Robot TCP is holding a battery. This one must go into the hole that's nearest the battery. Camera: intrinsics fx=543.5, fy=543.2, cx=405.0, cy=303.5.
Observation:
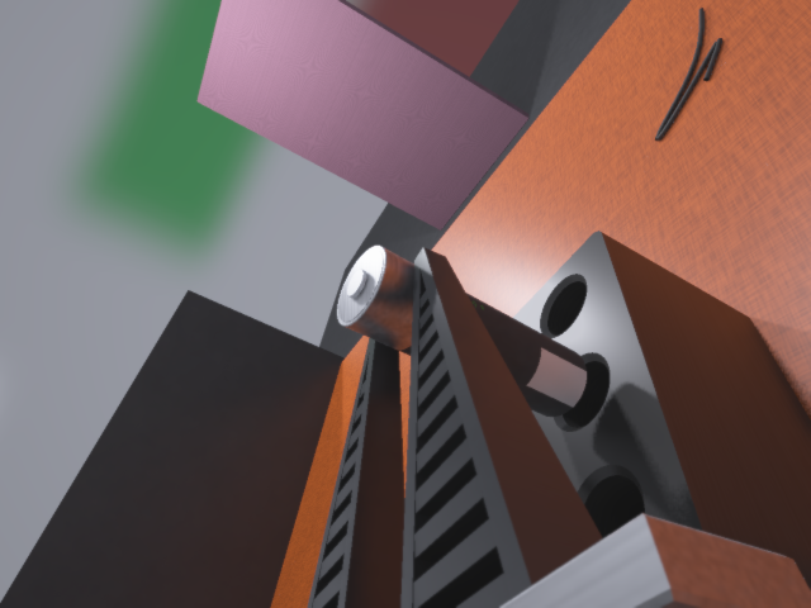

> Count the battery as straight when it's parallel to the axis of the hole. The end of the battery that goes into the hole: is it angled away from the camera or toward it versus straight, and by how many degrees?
Away from the camera, 12.2°

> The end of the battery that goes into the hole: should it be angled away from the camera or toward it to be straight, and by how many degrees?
Toward the camera, 12.2°

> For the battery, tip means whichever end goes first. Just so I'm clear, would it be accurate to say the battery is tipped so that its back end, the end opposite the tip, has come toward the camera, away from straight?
Yes
